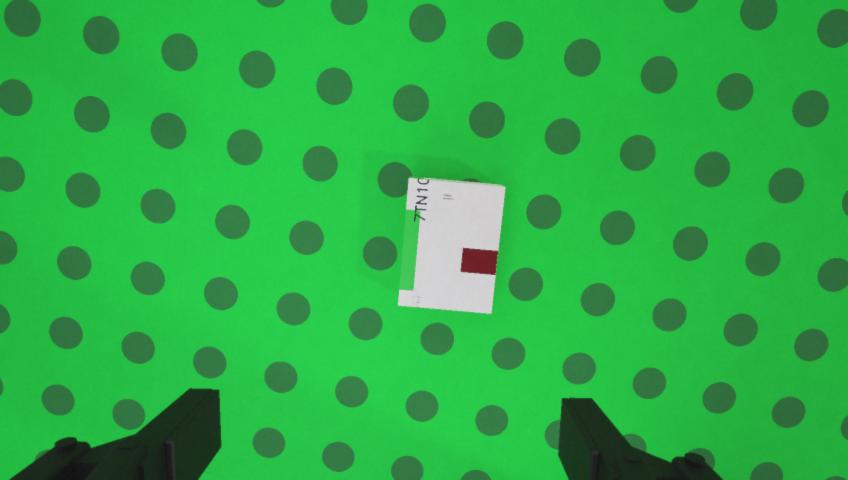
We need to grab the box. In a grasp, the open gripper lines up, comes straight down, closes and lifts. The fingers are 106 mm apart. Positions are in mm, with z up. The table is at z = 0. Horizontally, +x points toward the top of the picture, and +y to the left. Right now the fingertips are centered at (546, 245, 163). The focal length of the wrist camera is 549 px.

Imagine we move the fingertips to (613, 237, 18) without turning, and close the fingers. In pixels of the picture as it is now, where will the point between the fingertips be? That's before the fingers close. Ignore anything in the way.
(421, 183)

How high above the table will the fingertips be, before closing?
18 mm

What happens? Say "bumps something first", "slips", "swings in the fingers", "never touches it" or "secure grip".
secure grip
